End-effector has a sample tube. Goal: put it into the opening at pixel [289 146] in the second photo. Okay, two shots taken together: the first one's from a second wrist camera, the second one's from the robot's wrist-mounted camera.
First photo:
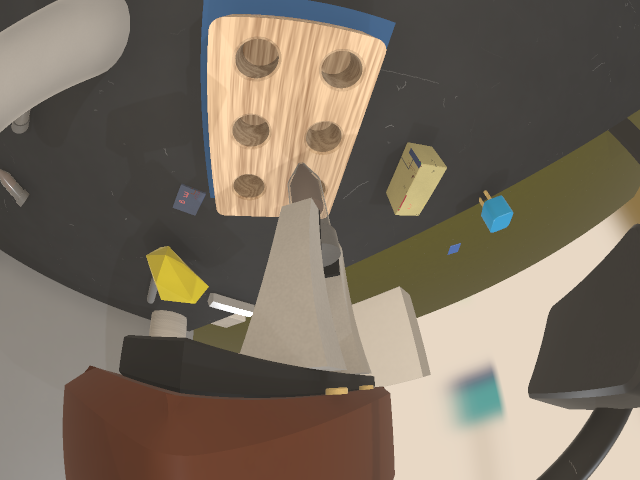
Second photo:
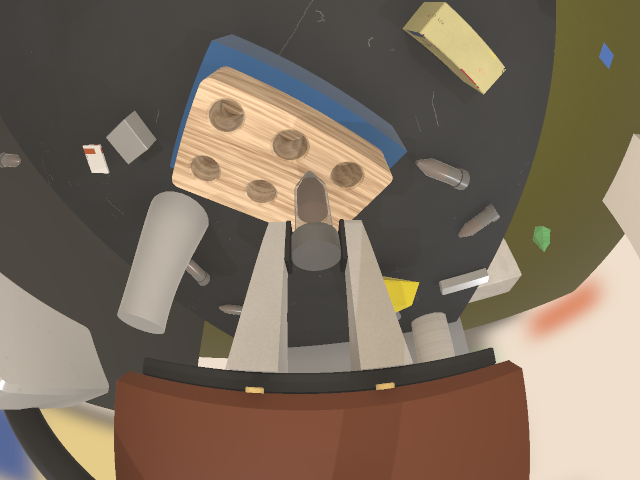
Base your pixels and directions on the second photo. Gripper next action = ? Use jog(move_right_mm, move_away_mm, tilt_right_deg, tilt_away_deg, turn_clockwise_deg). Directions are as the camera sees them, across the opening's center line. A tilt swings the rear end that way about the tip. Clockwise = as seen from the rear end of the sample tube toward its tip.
jog(-10.3, -14.7, -3, 1, 0)
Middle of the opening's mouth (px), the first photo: (324, 138)
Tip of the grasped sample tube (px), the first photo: (301, 165)
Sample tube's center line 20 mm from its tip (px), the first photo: (305, 193)
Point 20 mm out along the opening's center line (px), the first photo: (330, 163)
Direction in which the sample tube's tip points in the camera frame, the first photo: [-0.15, -0.82, 0.54]
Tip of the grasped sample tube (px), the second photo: (309, 173)
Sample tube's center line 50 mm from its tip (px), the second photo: (316, 252)
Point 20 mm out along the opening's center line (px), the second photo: (286, 170)
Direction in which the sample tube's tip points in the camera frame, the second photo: [-0.08, -0.76, 0.64]
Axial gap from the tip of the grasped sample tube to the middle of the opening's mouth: 1 mm
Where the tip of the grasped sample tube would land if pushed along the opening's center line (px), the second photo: (309, 172)
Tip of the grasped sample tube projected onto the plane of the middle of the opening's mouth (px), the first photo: (301, 163)

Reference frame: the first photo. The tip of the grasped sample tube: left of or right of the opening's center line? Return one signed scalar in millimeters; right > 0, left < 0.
-13

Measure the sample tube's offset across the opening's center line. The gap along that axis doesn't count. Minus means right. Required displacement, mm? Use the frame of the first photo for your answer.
-13 mm

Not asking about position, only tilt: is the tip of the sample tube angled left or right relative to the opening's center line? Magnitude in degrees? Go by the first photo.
Left, 1°
